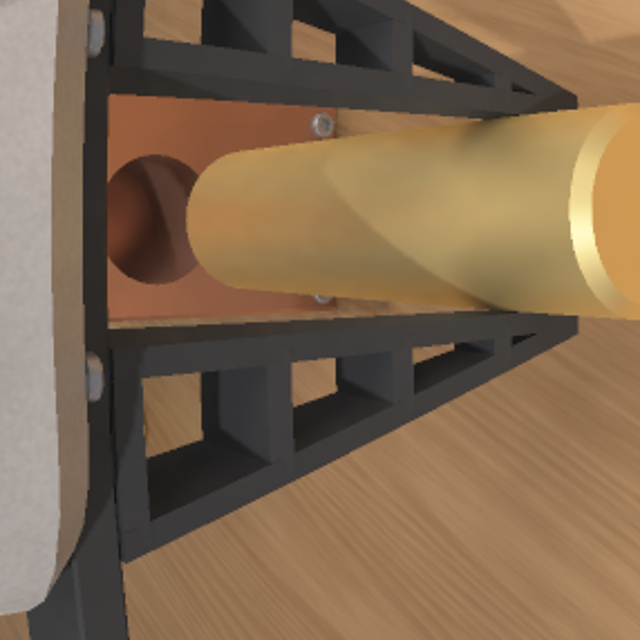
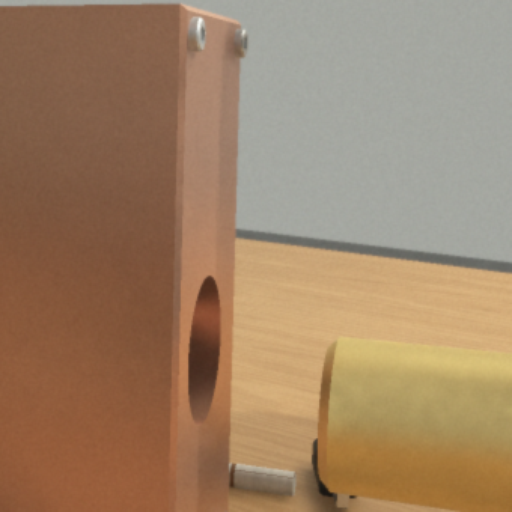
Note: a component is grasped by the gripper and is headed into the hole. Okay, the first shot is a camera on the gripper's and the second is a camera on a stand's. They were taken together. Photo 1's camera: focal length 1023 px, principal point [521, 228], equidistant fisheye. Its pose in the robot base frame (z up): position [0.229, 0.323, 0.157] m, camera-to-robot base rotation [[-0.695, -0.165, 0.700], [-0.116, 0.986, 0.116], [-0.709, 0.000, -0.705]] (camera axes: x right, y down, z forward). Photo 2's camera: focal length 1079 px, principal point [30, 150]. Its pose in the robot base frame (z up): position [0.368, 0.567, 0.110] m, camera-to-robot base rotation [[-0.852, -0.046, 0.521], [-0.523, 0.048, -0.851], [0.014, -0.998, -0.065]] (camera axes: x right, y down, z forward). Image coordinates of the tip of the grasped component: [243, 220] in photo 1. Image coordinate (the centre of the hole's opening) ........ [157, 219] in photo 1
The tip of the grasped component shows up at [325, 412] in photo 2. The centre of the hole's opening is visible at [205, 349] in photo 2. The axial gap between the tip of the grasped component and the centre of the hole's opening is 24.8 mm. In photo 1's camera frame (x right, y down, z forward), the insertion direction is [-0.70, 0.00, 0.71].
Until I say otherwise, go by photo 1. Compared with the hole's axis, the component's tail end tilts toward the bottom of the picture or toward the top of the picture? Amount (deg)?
0°
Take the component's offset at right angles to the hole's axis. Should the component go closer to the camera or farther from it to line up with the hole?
Closer
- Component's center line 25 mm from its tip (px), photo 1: [303, 218]
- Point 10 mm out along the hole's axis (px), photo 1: [174, 219]
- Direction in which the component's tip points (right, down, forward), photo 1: [-0.70, 0.00, 0.71]
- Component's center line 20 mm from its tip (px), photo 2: [432, 425]
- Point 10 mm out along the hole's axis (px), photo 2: [253, 354]
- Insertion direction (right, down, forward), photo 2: [-0.93, -0.04, 0.37]
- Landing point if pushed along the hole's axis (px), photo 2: [203, 397]
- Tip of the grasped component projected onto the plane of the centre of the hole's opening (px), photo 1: [193, 221]
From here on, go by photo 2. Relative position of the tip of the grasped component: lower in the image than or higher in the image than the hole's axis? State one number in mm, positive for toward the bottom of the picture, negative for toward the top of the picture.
9.7
